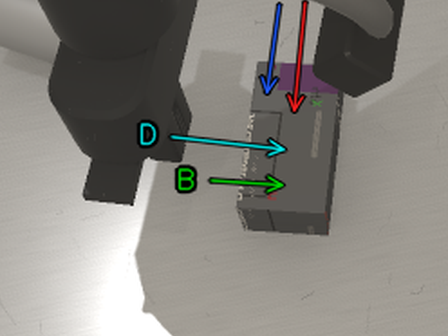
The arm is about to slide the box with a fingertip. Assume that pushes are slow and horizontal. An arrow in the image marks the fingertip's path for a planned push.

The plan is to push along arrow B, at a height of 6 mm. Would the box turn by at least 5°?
Yes
